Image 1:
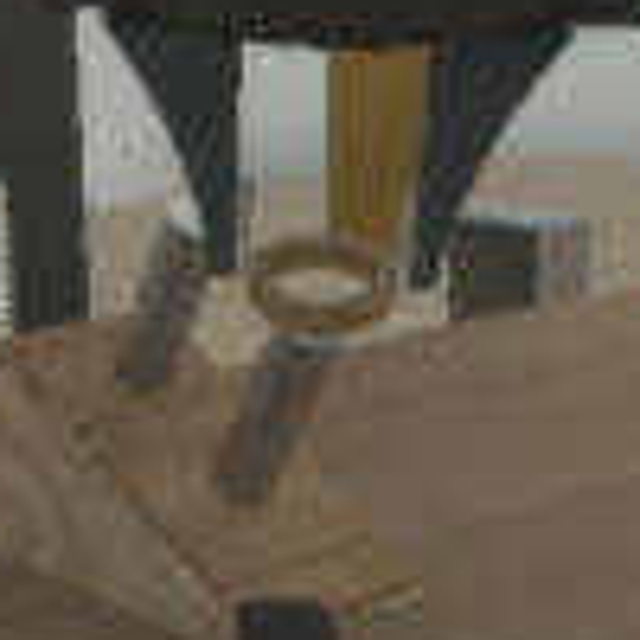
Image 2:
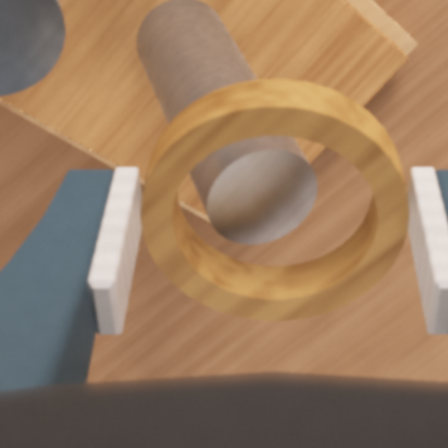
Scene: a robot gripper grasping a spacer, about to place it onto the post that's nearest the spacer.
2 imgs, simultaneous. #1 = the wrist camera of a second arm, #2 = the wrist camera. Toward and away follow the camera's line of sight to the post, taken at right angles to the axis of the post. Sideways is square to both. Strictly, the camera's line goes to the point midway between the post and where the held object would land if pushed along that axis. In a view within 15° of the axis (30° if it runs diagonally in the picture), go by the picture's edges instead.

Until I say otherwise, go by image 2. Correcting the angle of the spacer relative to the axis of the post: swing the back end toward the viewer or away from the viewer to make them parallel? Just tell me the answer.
away
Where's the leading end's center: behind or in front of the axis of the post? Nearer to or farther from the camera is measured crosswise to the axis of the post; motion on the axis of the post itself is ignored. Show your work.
Image 2: leading end at (274, 191), post at (263, 198)
Image 1: leading end at (320, 296), post at (311, 326)
Let g be the gap along the axis, d the offset away from image 2's camera, and s the offset to the right in image 2
s ≈ 1.5 mm
In image 2 it looks -0.1 mm out along the axis: 0.64 g + 0.76 d - 0.01 s = -0.1
In image 1 it looks 5.7 mm out along the axis: 0.85 g - 0.46 d + 0.27 s = 5.7
Solving: g = 4.2 mm, d = -3.7 mm
=> in front
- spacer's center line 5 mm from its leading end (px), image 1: (321, 273)
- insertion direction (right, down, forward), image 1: [-0.27, 0.78, 0.57]
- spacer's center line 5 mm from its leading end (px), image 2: (274, 219)
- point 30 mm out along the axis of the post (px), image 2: (364, 393)
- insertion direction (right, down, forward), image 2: [-0.31, -0.59, 0.74]
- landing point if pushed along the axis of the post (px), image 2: (262, 169)
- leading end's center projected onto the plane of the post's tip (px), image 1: (312, 314)
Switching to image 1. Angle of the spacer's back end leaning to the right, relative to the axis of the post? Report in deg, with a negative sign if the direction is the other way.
-18
